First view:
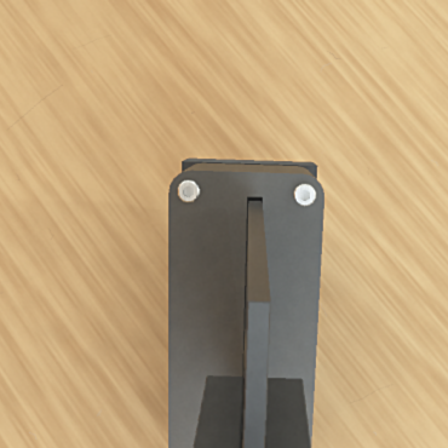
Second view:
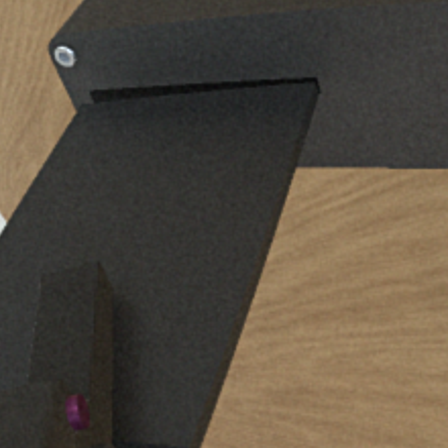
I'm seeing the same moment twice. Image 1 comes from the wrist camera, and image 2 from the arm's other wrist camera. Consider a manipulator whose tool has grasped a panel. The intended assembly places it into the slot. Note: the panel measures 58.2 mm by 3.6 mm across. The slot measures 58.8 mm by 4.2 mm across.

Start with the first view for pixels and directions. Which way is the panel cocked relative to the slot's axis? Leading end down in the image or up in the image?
up
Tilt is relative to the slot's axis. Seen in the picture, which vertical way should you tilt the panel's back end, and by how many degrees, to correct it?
Up, 4°
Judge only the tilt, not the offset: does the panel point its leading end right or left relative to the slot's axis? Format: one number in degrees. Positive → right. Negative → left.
-1
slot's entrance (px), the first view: (251, 303)
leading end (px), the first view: (252, 306)
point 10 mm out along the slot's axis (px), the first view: (251, 311)
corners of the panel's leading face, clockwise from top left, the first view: (248, 200), (262, 201), (255, 403), (242, 402)
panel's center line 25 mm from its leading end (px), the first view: (252, 336)
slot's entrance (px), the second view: (198, 90)
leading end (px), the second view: (194, 99)
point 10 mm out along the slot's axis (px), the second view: (182, 117)
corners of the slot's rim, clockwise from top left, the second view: (88, 90), (316, 77), (321, 93), (94, 104)
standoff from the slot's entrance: 3 mm
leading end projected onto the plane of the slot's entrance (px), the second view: (198, 90)
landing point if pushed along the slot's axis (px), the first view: (252, 303)
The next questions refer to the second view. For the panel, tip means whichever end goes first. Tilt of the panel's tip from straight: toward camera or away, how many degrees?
Away, 3°
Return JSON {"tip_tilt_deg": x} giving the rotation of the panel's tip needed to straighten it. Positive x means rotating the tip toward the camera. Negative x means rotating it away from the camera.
{"tip_tilt_deg": 3}
